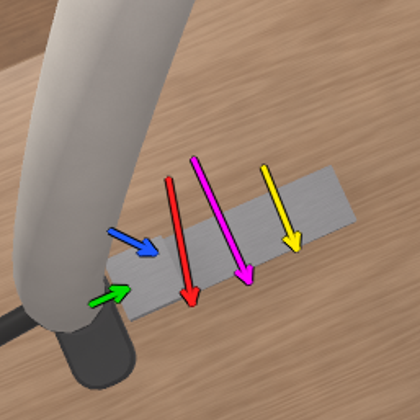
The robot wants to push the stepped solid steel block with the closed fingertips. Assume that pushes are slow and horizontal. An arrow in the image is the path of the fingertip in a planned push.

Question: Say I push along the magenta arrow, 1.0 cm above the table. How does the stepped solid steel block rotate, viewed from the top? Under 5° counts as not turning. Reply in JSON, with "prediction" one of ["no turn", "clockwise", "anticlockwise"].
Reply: {"prediction": "clockwise"}
